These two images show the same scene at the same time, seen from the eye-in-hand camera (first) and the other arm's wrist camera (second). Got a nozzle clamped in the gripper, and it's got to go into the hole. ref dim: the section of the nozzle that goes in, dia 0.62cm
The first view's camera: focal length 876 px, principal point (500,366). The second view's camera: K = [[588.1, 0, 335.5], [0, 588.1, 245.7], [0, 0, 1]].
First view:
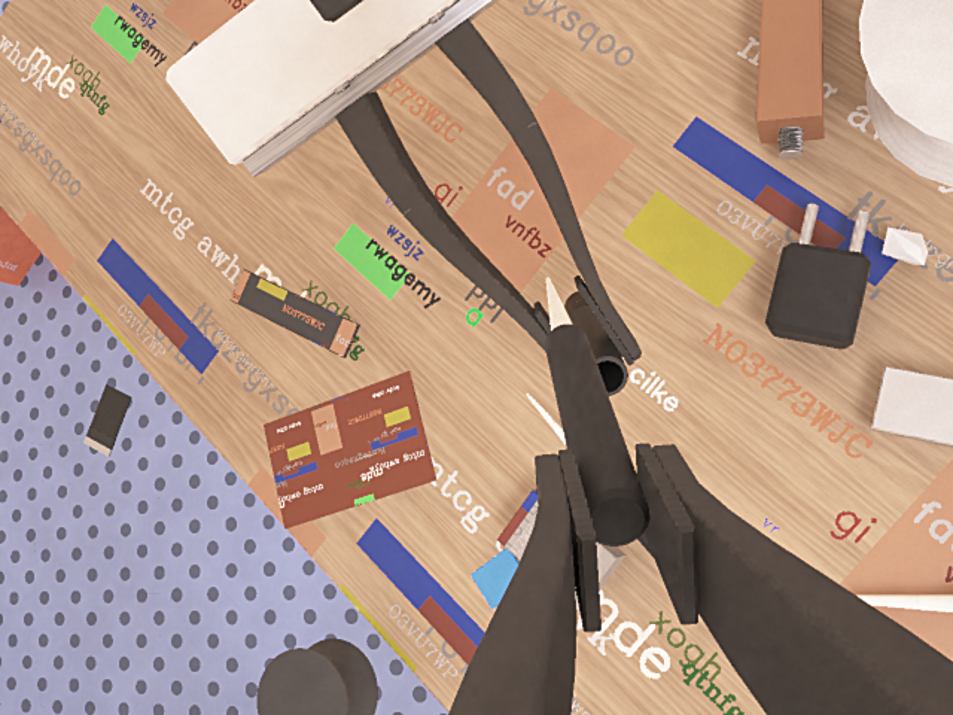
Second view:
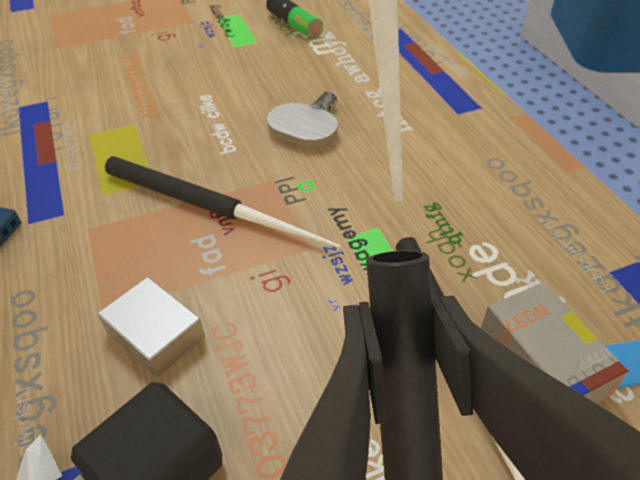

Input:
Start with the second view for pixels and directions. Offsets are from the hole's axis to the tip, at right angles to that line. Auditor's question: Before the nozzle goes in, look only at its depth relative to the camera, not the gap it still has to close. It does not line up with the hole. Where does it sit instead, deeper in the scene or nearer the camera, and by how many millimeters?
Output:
Nearer the camera, 42.6 mm

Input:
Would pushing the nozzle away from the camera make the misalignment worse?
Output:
No

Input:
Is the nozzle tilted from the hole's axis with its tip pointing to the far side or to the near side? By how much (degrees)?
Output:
0°
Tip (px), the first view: (547,279)
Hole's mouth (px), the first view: (606,376)
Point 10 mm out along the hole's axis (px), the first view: (610,389)
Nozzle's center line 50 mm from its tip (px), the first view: (564,337)
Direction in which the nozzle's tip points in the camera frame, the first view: [-0.03, -0.36, 0.93]
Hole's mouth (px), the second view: (397,256)
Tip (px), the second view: (398,200)
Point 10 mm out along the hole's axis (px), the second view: (394,211)
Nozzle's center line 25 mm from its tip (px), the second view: (384,18)
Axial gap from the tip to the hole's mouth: 0.0178 m
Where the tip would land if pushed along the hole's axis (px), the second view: (407,318)
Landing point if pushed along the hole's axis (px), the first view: (543,263)
